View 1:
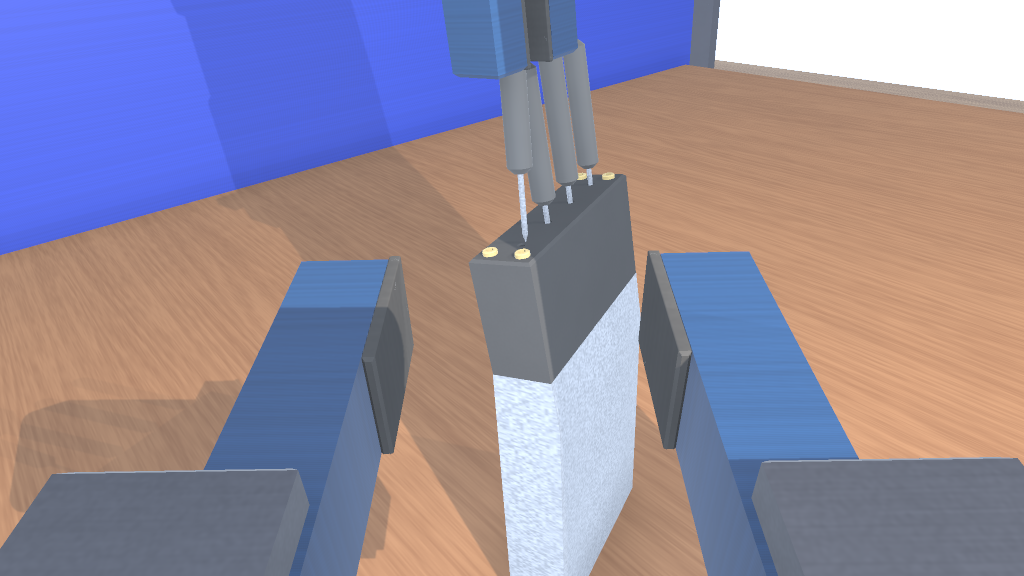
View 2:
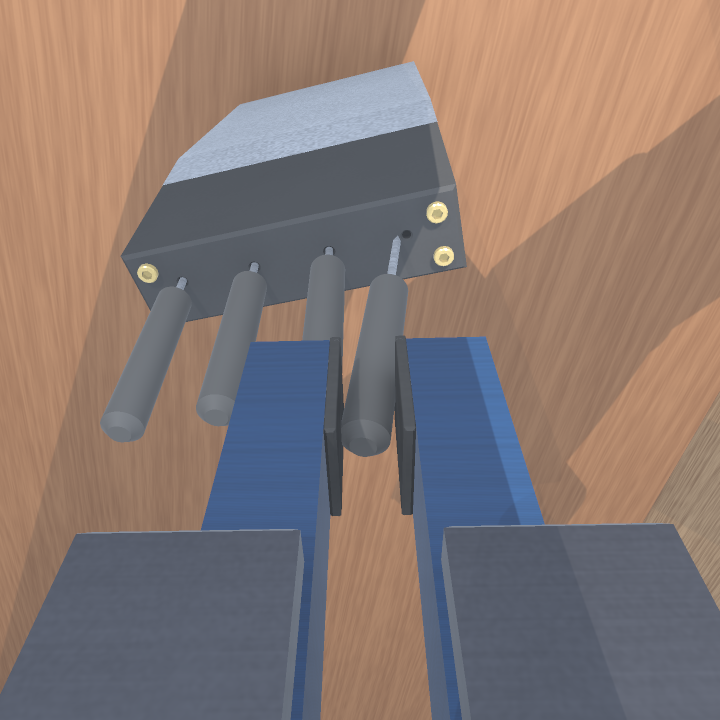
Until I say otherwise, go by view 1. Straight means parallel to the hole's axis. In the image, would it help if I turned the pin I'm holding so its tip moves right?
Yes
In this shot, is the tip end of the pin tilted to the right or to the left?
It's tilted to the left.
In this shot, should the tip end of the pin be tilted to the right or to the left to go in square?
It should be tilted to the right.
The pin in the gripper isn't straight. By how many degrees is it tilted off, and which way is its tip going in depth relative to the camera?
5°, tip toward the camera
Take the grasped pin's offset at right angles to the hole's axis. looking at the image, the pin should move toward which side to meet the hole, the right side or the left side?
the left side
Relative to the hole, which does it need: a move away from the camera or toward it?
toward
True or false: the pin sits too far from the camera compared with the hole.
True
